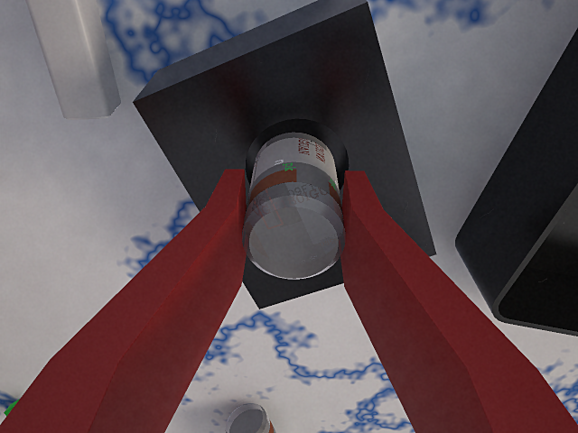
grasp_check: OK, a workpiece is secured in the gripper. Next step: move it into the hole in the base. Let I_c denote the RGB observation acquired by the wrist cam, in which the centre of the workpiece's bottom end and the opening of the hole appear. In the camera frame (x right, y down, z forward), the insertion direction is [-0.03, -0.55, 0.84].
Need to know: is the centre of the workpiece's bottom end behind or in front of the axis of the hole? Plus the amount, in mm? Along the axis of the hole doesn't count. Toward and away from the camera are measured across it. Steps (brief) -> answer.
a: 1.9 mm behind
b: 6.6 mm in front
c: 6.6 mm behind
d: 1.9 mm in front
Leading end at (294, 167), hole at (297, 168)
Gap along the axis ≈ 2.9 mm
Pushed straight in, it lands at (294, 163)
Its miss has a component of 5.0 px toward the viewer
Scale that way ≈ 2.68 px/mm
Offset = 5.0 / 2.68 = 1.9 mm
=> d
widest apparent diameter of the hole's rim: 103 px
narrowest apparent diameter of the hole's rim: 92 px
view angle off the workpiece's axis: 27°
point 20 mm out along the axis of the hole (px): (299, 198)
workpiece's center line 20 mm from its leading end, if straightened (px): (297, 198)
